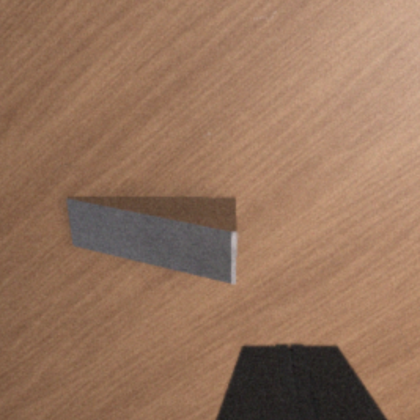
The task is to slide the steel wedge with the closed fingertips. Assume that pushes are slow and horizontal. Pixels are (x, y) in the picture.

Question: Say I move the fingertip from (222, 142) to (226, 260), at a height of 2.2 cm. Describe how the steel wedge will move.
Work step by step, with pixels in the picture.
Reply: In the picture, it goes mostly down.
The center of mass is at (174, 232). Projected to the push's height, it's at (173, 239).
The push's line passes right of the center of mass.
Pushing down, right of the center of mass, turns it clockwise.
Answer: It slides, and turns clockwise by about 35° (seen from above).
